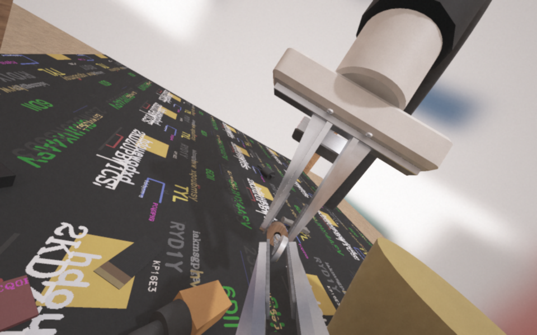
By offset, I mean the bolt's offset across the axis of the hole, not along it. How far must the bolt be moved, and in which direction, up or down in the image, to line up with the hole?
1.2 mm down
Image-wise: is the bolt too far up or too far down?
Too far up
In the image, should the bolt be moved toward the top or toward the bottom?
Bottom
